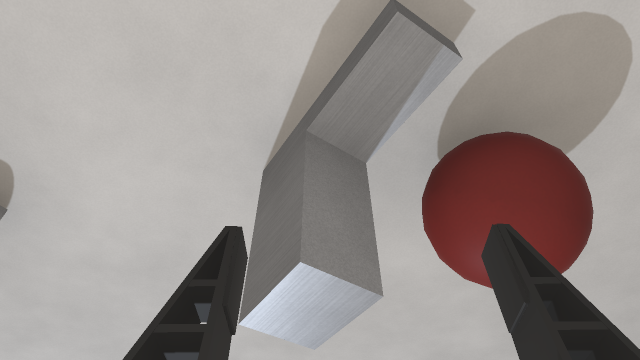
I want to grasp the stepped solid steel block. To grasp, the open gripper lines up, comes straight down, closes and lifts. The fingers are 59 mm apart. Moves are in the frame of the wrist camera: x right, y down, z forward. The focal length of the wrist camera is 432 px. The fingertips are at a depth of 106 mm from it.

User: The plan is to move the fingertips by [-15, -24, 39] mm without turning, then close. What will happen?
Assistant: It slips out as the fingers close.

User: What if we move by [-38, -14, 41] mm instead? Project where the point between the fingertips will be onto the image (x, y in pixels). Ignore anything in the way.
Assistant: [239, 183]

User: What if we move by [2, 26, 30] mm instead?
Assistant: [362, 309]

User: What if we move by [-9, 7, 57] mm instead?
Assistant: [326, 239]

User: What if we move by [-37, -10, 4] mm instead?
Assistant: [218, 199]

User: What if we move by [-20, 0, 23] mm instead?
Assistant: [289, 230]

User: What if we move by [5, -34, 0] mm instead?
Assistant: [384, 102]

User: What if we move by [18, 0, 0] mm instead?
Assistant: [438, 241]

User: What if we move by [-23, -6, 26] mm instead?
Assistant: [281, 209]
